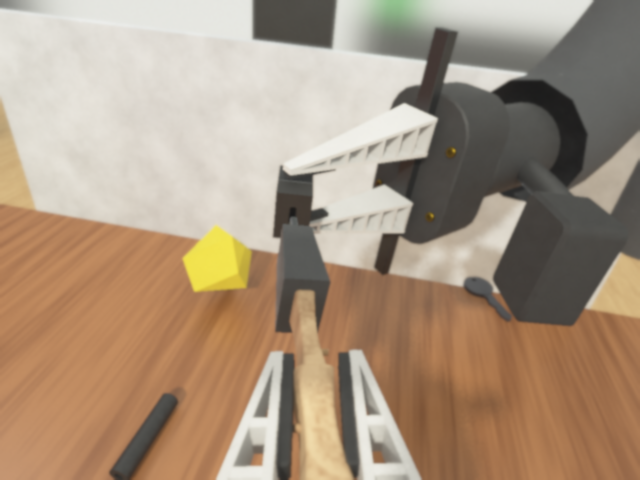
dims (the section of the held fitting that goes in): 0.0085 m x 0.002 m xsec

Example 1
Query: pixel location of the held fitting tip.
(291, 228)

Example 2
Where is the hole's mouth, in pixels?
(292, 217)

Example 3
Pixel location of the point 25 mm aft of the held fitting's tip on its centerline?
(298, 282)

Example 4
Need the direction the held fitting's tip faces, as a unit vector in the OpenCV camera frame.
[-0.12, -0.58, 0.80]

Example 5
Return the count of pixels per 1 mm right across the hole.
2.7

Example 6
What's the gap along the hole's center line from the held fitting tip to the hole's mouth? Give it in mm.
26.6 mm

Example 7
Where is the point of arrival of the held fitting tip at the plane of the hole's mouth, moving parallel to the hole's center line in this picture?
(294, 187)

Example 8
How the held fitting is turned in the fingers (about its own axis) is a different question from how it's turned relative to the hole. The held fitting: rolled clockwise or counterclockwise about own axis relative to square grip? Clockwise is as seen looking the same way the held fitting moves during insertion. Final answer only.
clockwise

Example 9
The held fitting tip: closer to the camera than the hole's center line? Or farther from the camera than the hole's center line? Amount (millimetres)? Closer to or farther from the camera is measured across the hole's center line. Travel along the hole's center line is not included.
12.9 mm closer

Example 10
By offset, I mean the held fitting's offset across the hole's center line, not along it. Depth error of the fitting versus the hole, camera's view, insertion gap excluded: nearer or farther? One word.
nearer

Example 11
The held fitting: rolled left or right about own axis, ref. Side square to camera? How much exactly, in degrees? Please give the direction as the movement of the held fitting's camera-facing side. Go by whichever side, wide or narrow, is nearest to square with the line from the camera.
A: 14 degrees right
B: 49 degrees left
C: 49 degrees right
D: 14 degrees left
A

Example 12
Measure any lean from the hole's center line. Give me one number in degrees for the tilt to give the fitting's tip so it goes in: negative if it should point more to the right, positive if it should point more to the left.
-6°

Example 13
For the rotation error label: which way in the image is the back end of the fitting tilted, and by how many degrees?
Right, 6°
